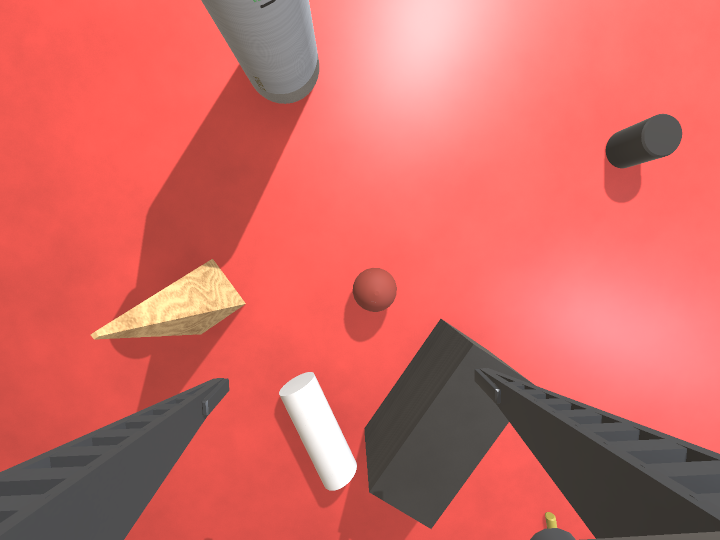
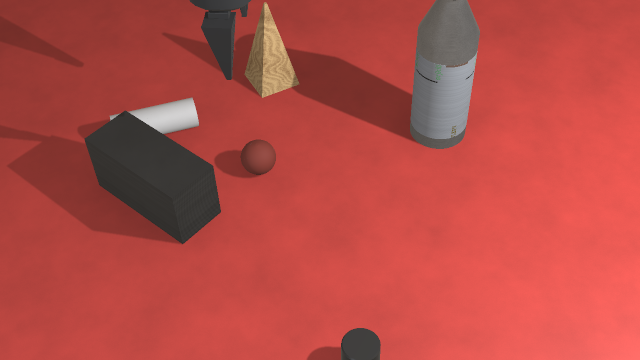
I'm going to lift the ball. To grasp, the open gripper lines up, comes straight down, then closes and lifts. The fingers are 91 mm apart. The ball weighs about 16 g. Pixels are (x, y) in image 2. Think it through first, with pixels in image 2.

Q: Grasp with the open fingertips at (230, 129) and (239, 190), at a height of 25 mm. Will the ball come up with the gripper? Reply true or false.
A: Way in: clear.
Between the pads: nothing. They close 5 mm to the side of it.
Answer: false
